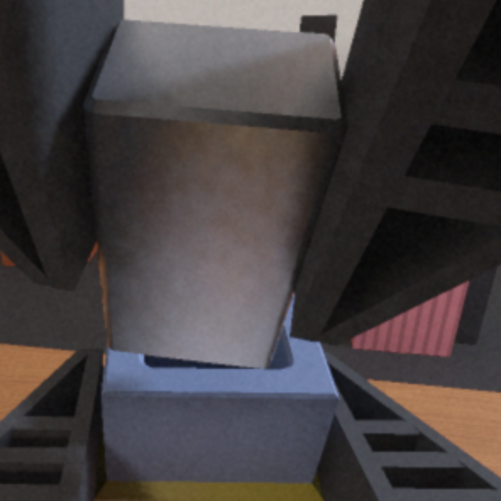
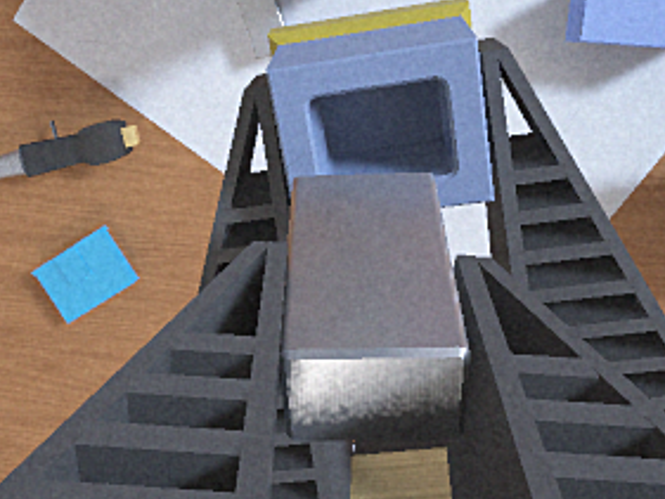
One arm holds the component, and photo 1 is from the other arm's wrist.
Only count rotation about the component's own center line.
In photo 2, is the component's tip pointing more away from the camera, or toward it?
Away

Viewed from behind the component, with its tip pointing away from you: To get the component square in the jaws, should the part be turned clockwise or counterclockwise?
Clockwise
